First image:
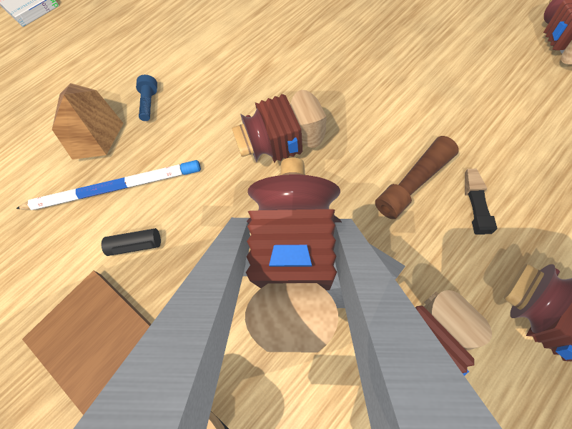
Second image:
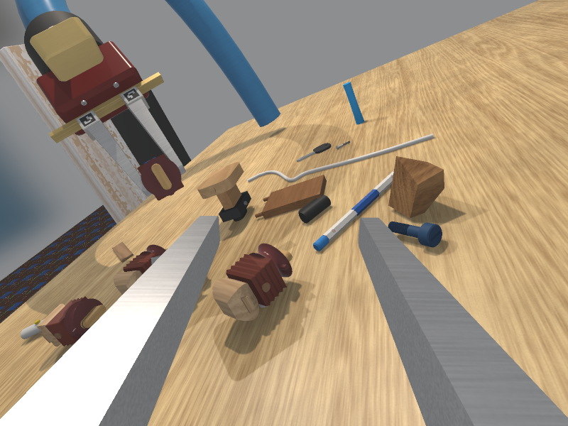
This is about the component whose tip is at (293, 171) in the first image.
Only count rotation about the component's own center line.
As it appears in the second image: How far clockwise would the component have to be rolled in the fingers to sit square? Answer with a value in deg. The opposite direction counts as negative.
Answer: -4

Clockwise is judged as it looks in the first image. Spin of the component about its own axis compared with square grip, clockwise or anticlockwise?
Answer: Anticlockwise

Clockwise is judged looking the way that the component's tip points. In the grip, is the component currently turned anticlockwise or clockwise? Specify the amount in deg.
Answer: Anticlockwise, 4 degrees
